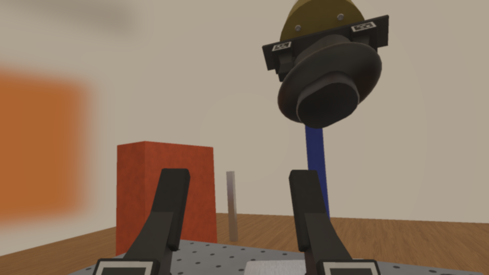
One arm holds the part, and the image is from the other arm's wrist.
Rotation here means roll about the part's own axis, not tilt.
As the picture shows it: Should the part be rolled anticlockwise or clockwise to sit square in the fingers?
clockwise
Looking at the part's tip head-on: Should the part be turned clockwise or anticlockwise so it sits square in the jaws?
clockwise
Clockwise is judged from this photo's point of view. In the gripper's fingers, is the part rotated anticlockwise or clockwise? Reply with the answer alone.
anticlockwise
